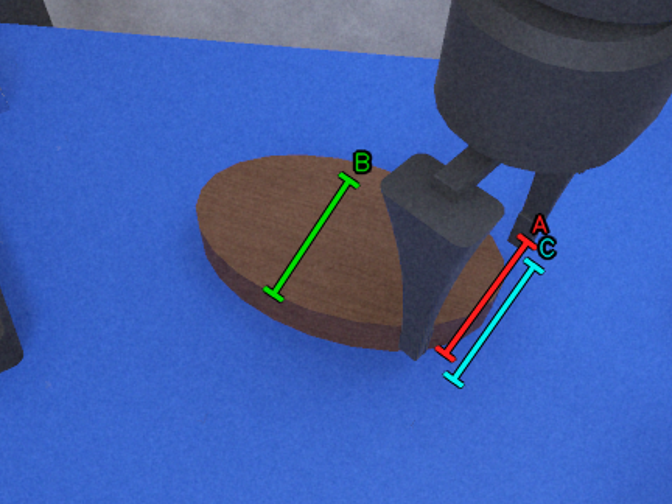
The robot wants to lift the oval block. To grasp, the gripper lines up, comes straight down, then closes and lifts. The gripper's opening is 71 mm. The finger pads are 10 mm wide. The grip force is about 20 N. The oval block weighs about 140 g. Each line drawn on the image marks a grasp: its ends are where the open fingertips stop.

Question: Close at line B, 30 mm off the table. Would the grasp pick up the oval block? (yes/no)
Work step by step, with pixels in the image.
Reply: Open fingertips: (273, 294) and (348, 180)
Way in: clear.
Between the pads: nothing. They close 6 mm short of it.
Answer: no
